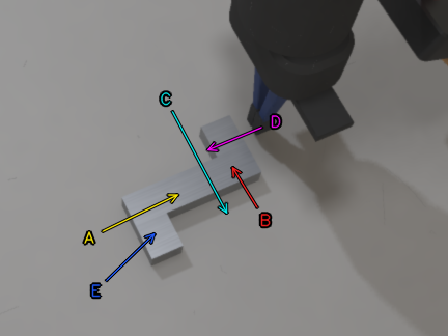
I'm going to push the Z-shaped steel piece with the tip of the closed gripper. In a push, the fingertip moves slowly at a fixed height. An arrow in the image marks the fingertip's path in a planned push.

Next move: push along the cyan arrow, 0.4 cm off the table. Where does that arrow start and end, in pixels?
From [172, 111] to [226, 212]

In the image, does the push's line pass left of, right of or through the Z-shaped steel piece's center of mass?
Right of it

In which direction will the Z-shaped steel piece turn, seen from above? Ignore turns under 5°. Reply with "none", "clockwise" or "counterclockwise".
clockwise
